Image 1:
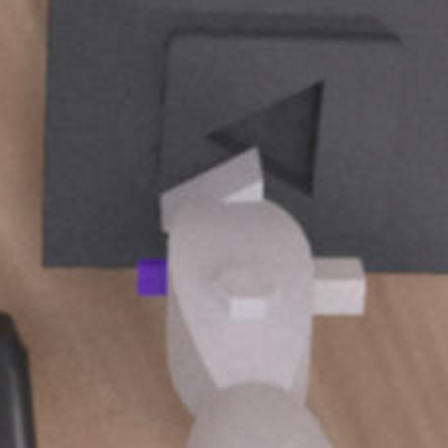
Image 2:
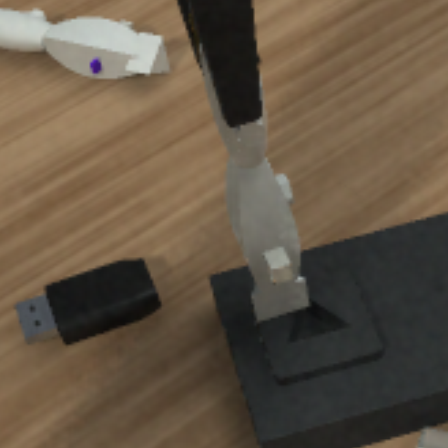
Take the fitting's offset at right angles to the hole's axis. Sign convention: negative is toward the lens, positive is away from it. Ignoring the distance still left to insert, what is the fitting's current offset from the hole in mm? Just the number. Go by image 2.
5.8
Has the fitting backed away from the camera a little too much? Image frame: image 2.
Yes
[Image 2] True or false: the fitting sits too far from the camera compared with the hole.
True
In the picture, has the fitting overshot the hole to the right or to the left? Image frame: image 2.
It has overshot to the left.
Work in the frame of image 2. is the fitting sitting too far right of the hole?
no
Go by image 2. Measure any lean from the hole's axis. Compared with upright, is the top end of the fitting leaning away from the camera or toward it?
away
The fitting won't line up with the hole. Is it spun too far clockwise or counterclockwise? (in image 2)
It's spun 3° too far counterclockwise.
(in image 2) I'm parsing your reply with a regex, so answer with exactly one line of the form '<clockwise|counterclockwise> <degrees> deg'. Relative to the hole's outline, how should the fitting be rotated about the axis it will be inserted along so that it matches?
clockwise 3 deg
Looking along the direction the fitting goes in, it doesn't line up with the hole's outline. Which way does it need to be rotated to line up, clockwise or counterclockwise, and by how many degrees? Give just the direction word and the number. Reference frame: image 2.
clockwise 3
